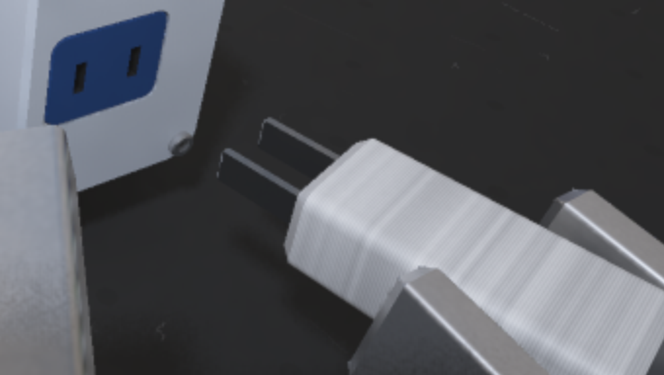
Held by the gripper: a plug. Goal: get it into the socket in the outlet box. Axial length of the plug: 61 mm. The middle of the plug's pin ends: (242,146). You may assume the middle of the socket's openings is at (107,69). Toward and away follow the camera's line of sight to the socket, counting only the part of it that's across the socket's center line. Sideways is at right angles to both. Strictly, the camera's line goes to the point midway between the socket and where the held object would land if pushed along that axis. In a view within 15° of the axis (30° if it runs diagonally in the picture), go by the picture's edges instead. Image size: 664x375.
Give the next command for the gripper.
Swing the plug's back end 12 degrees toward the bottom of the picture and 8 degrees nearer to the camera, pivoting on its leading end. Shift the plug 6.8 mm toward the bottom of the picture and 7.2 mm nearer to the camera. Then push it straight in.
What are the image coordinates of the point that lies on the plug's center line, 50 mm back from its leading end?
(551,329)
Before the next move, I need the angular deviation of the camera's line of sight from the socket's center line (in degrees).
52 degrees
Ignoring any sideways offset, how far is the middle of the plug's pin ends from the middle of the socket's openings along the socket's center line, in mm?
27.4 mm
